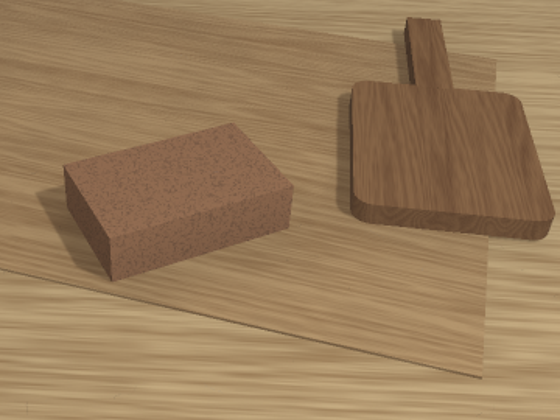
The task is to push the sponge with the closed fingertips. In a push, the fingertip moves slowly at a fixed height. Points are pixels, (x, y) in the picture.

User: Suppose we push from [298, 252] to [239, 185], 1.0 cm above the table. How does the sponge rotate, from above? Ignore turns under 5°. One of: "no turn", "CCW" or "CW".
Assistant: CCW
